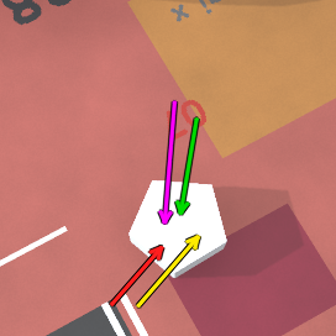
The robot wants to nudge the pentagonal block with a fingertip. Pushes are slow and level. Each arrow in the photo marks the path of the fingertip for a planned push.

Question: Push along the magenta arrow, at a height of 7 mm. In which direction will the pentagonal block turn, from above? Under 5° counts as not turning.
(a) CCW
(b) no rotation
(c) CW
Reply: a
